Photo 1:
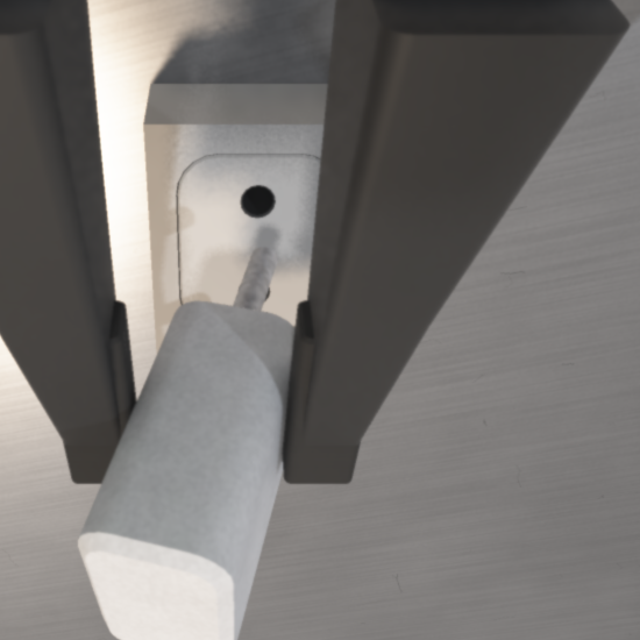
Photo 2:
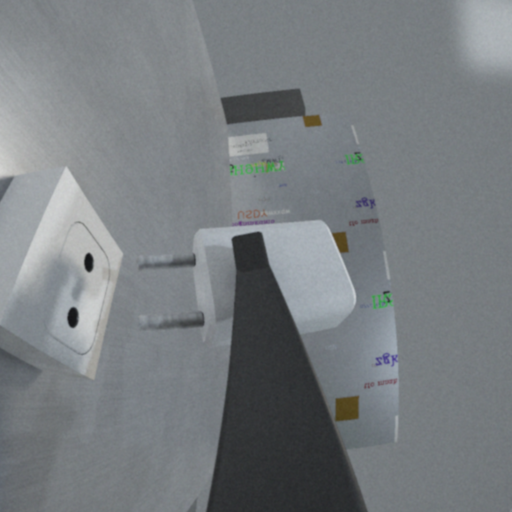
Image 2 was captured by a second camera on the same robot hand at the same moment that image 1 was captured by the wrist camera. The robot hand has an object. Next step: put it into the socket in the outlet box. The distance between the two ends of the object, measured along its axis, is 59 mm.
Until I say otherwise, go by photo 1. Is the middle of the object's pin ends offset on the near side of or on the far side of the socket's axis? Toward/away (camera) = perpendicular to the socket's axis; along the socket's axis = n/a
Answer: Near side
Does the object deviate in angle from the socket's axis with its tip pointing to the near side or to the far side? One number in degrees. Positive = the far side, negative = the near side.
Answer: -10
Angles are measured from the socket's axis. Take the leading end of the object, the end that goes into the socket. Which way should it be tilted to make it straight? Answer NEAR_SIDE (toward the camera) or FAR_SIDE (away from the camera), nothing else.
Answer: FAR_SIDE
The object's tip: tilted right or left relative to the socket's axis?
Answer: Right
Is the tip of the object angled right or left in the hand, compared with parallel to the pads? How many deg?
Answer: 16 degrees right
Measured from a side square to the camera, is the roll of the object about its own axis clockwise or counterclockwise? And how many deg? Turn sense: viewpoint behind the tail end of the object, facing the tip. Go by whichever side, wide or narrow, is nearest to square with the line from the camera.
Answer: 12 degrees counterclockwise
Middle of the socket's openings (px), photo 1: [255, 248]
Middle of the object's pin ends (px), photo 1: [263, 298]
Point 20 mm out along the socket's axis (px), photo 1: [260, 307]
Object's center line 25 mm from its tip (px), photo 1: [226, 411]
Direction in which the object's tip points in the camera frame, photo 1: [0.27, -0.78, 0.57]
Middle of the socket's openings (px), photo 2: [81, 289]
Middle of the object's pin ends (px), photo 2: [137, 292]
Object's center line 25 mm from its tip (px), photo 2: [227, 285]
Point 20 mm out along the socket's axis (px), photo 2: [142, 290]
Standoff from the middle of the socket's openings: 18.8 mm
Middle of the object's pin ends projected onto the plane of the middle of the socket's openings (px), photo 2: [79, 290]
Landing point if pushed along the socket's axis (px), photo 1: [258, 244]
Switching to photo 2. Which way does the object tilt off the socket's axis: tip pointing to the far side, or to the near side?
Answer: Near side
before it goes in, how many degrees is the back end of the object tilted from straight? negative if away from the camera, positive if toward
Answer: -19°
